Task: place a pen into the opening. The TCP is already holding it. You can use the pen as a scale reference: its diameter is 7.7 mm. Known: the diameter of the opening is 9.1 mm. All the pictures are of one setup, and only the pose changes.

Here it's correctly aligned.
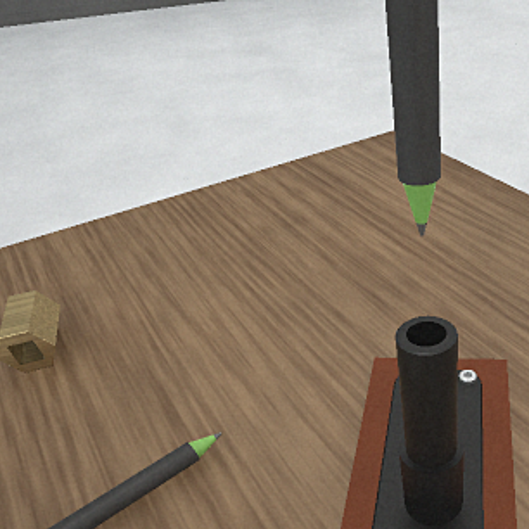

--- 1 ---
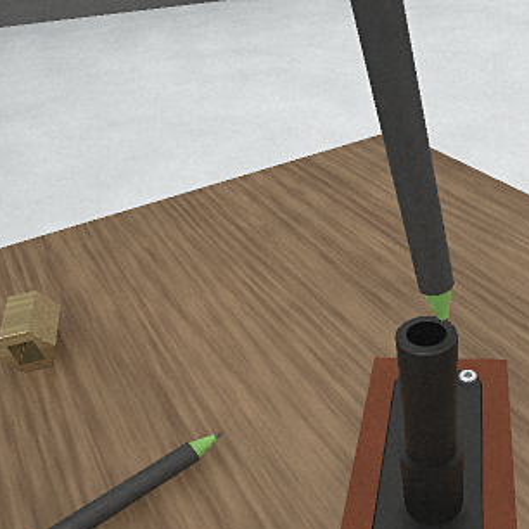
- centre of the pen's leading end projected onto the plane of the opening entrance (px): (445, 327)

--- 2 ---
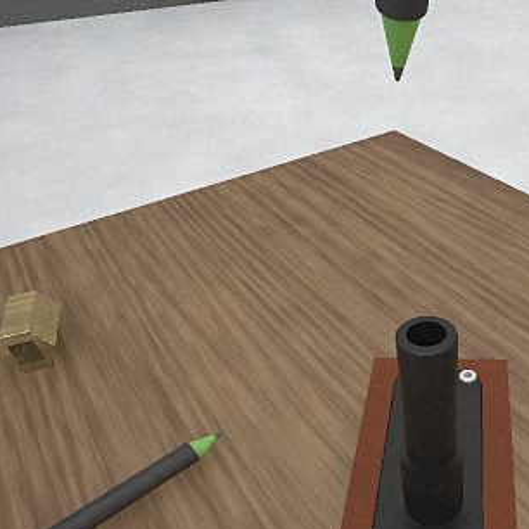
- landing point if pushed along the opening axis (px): (413, 324)

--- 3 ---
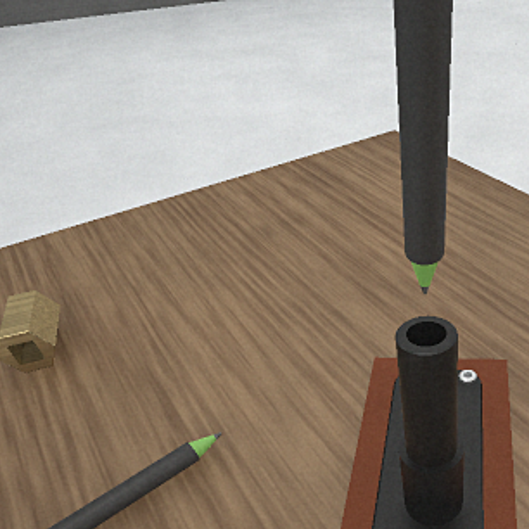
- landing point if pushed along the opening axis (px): (426, 333)

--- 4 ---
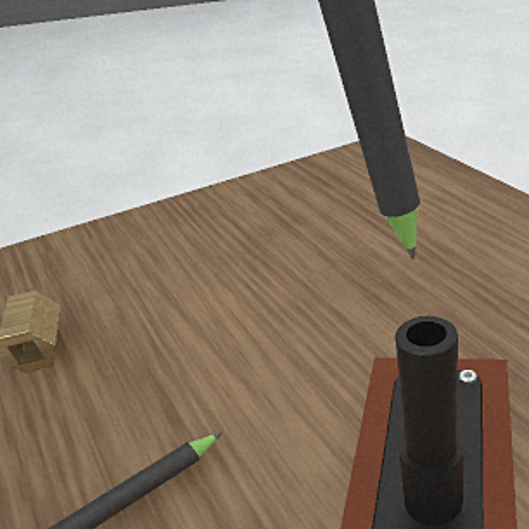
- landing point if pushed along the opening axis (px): (417, 336)

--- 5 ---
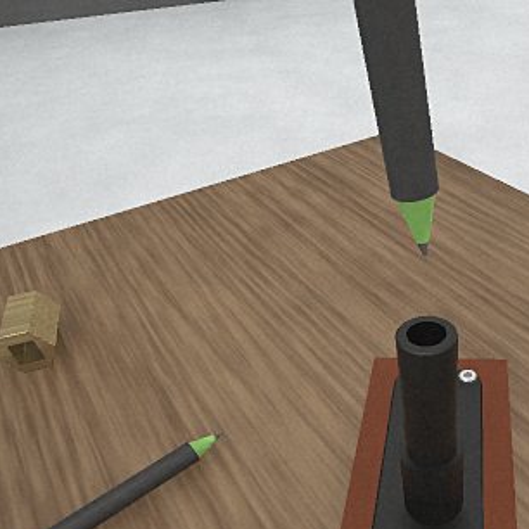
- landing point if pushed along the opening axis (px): (429, 374)

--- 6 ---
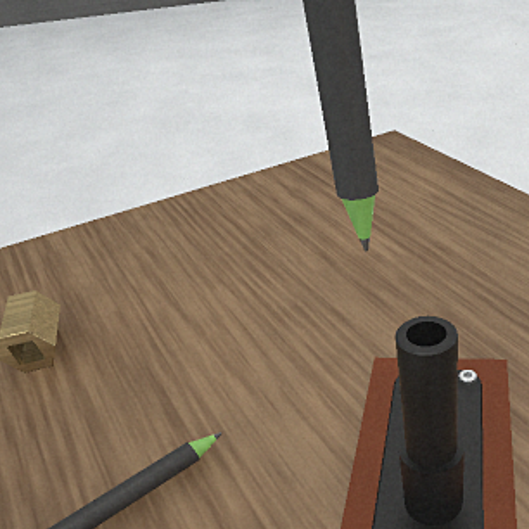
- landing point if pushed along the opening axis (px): (377, 337)

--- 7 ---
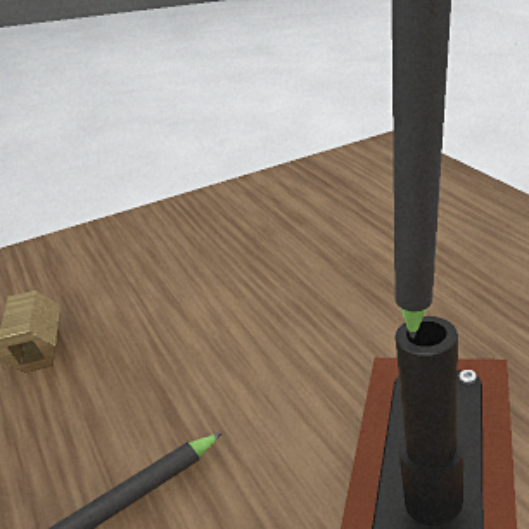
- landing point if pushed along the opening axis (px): (413, 341)
